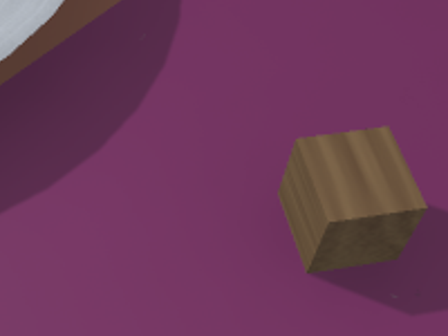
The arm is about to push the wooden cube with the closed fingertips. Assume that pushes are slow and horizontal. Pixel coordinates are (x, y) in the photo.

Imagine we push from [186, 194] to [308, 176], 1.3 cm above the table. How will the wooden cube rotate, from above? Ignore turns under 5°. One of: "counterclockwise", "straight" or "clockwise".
clockwise

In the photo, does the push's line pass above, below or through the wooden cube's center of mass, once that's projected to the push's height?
Above it
